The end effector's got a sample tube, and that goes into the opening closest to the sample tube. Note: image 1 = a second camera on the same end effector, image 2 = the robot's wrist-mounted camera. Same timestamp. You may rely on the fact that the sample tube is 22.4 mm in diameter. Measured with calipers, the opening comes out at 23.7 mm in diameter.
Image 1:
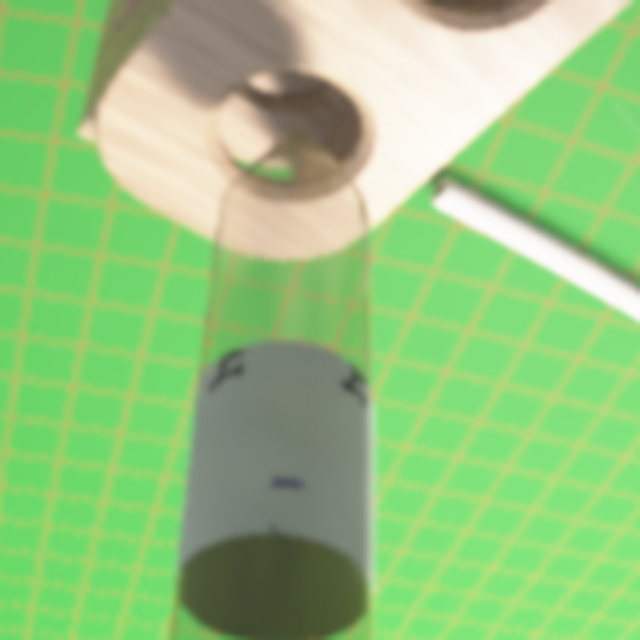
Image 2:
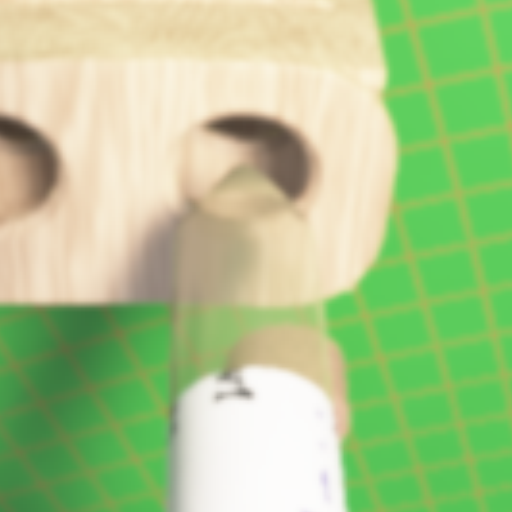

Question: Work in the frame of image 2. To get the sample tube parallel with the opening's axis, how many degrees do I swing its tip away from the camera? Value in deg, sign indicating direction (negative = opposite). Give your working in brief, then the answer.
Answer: If it were straight, the sample tube would be seen about 33° from end-on
It's seen about 35° from end-on
Its back end leans 35 - 33 = 2° farther from the camera, so its tip points closer to the camera
So: +2

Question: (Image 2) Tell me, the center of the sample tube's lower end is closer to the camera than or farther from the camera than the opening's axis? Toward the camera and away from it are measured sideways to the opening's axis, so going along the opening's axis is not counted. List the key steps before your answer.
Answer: Image 2: tip at (242, 176), opening at (242, 178)
Image 1: tip at (297, 144), opening at (291, 137)
Let g be the gap along the axis, d the offset away from image 2's camera, and s the offset to the right in image 2
s ≈ -0.1 mm
In image 2 it looks -0.3 mm out along the axis: 0.54 g + 0.84 d = -0.3
In image 1 it looks 1.2 mm out along the axis: 0.55 g - 0.5 d + 0.67 s = 1.2
Solving: g = 1.2 mm, d = -1.2 mm
So: Closer

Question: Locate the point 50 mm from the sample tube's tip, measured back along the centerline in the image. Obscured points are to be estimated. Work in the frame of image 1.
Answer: (286, 351)

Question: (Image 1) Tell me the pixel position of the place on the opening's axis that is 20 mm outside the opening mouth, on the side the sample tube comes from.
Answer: (292, 208)

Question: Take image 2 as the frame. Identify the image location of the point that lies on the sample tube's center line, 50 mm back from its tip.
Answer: (249, 378)

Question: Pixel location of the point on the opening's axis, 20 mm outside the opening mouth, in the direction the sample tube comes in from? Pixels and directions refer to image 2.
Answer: (241, 245)

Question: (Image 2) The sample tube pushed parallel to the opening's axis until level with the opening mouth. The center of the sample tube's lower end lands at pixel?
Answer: (242, 172)

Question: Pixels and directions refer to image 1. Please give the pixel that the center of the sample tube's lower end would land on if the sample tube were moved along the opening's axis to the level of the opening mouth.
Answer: (297, 140)

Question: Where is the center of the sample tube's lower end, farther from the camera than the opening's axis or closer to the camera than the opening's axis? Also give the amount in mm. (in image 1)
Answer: Farther, 0.6 mm
